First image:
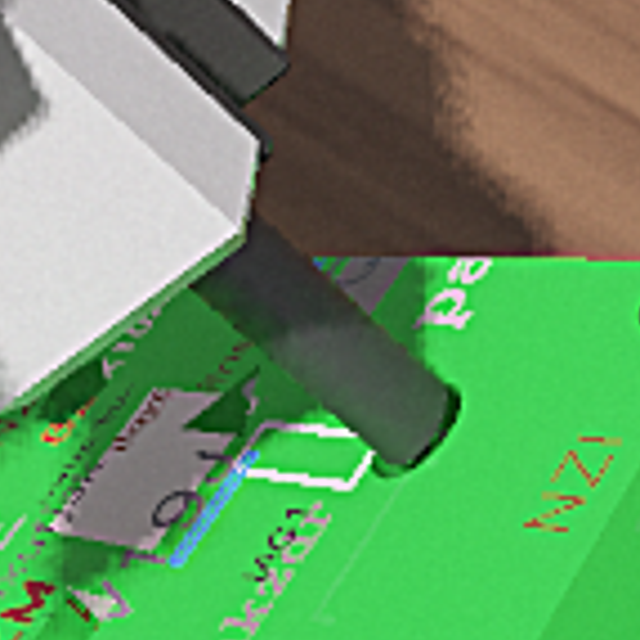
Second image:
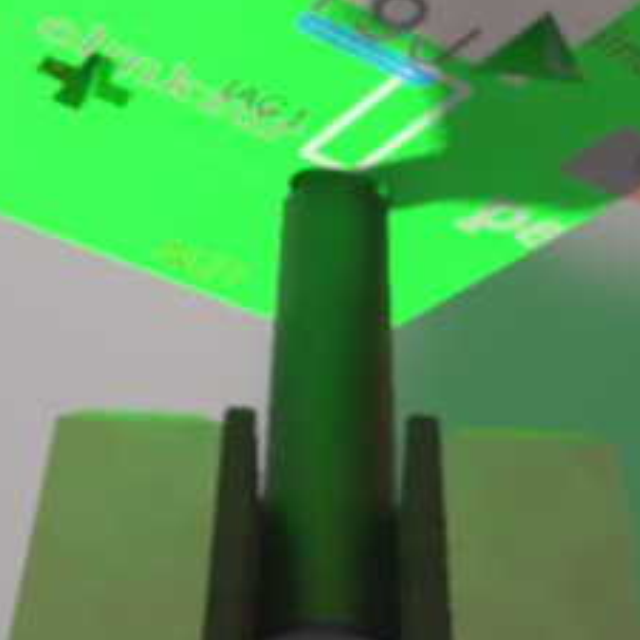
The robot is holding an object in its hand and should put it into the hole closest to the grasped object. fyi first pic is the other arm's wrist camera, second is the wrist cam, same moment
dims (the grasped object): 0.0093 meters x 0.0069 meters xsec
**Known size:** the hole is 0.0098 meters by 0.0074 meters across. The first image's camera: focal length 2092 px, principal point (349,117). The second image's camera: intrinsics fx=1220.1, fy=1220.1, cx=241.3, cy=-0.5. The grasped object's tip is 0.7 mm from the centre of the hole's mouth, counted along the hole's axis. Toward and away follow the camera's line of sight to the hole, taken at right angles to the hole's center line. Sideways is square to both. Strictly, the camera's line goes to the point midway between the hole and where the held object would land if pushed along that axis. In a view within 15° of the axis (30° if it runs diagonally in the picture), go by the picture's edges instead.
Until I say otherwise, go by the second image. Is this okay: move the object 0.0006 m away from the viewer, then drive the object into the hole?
Not yet. That move goes the wrong way. Swing the object's back end 10° away from the viewer, pivoting on its tip. Roll it 35° clockwise, as seen from its back end. Move the object 0.0006 m toward the viewer. Then push it straight in.
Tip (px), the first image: (418,425)
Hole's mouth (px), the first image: (416,430)
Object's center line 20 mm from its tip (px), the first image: (238,262)
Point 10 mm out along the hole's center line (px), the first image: (347,343)
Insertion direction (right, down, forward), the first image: [0.54, 0.72, 0.43]
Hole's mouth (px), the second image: (340,193)
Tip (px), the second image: (335,203)
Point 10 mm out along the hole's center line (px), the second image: (335,299)
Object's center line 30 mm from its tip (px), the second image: (328,539)
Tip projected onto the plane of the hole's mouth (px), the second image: (335,197)
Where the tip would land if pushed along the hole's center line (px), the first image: (422,430)
